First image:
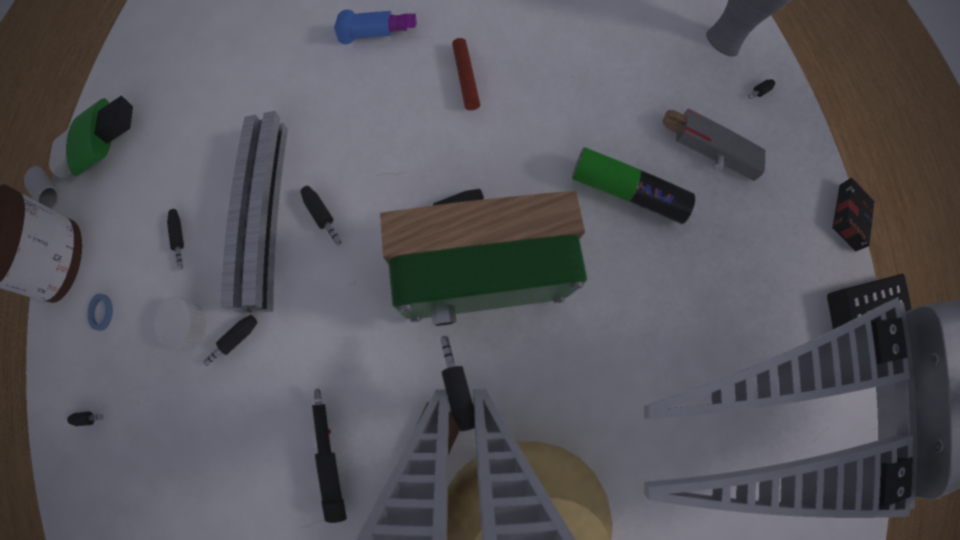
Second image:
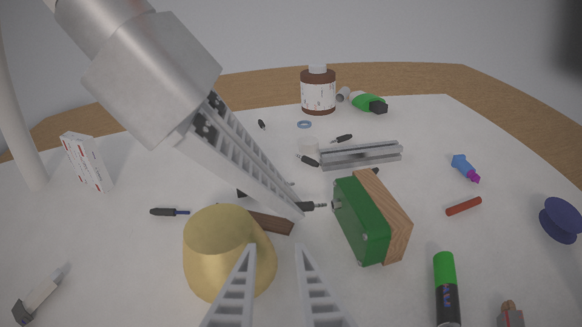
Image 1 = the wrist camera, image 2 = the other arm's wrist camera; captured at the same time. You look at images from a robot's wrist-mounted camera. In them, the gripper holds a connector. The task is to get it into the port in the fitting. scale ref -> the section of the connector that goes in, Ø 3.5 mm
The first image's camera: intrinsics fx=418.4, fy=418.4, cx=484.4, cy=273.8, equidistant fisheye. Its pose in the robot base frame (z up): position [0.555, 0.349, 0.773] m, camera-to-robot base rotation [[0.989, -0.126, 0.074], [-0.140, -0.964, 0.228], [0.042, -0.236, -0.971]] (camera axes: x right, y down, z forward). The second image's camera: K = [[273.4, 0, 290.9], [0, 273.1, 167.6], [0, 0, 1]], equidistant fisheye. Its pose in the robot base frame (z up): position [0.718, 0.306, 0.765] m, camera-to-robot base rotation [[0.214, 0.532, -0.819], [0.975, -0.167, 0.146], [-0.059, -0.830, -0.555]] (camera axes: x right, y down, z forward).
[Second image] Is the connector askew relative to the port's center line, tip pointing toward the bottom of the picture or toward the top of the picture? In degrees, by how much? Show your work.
Tip at (326, 204)
20 mm back along its center line: (305, 206)
If it were straight, that would be at (304, 209)
The difference has a component of 2.3 px toward the top of the picture
At about 1.16 px/mm, that's 2.3 / 1.16 = 2.0 mm
Its rear end leans asin(2.0 / 20) = 6° that way, so its tip points toward the bottom of the picture
Final answer: 6° down
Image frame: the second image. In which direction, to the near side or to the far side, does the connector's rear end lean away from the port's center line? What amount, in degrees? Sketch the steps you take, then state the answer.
If it were straight, the connector would be seen about 76° from end-on
It's seen about 61° from end-on
Its rear end leans 76 - 61 = 15° to the near side, so its tip points to the far side
Final answer: 15° to the near side
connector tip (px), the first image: (443, 337)
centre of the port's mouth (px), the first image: (444, 324)
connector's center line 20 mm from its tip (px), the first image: (455, 384)
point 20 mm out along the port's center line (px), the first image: (451, 373)
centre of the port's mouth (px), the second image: (332, 204)
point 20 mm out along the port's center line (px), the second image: (310, 209)
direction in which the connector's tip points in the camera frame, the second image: [0.93, -0.02, 0.38]
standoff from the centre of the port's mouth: 5.4 mm
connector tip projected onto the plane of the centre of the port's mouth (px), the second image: (332, 203)
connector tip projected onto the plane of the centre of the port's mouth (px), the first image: (442, 324)
